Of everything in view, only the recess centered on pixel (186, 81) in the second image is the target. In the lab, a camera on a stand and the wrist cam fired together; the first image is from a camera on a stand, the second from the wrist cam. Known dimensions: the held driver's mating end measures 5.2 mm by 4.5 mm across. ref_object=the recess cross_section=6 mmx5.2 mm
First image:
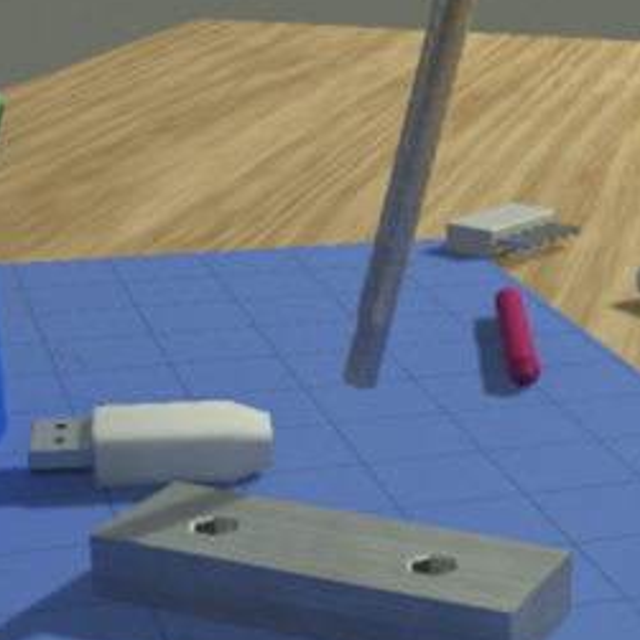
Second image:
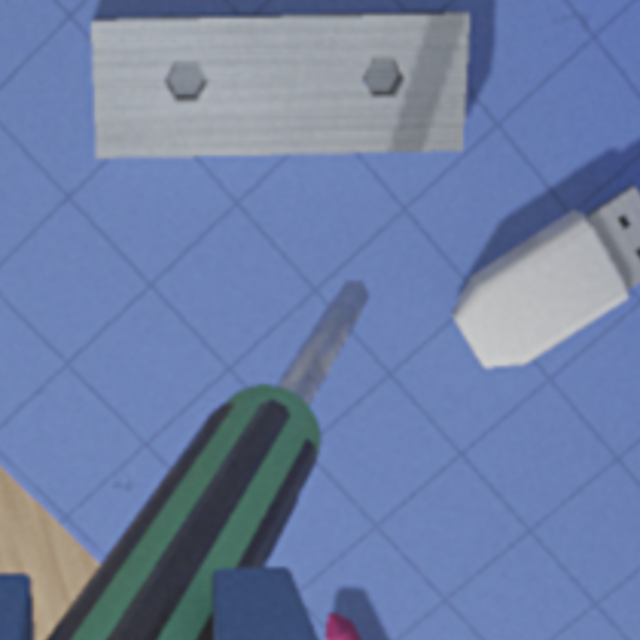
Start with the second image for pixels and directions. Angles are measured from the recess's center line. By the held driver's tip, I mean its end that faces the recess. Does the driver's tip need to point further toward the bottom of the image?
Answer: Yes
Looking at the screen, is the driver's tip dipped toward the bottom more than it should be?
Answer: No
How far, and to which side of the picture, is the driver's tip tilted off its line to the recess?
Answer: 15° to the right
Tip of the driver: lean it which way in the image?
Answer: Left
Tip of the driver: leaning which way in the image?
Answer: Right
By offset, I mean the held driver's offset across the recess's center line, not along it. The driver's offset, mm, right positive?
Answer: 26.0 mm
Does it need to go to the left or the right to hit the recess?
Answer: left
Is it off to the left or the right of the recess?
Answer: right
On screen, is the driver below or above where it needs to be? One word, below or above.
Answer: below
